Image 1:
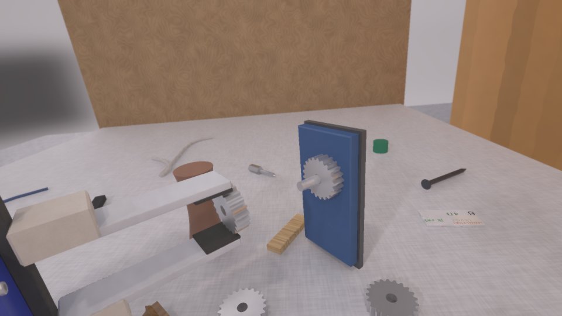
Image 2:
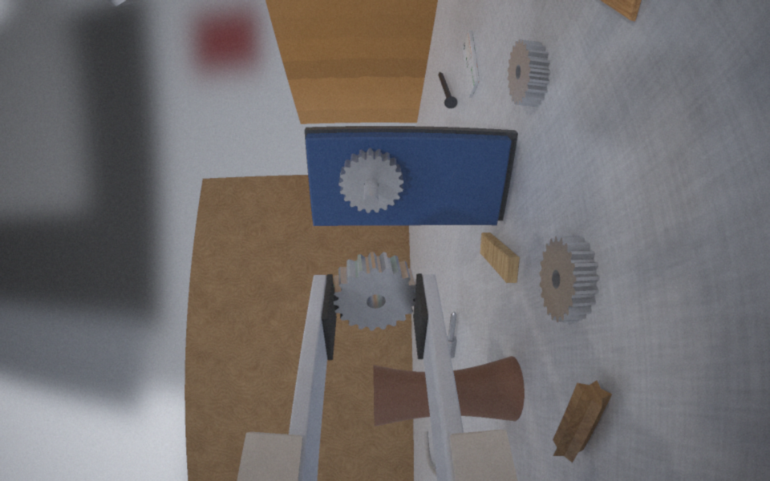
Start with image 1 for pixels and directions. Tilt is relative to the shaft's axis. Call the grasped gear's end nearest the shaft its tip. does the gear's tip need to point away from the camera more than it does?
yes

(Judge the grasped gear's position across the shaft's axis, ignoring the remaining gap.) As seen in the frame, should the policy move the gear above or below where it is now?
Below

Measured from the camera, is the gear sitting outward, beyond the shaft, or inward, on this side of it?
Outward

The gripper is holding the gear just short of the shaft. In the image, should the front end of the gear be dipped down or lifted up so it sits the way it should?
down

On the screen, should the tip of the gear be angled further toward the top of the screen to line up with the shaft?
No

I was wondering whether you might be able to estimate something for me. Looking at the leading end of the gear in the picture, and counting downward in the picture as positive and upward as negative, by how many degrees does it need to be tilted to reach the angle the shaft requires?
+4°
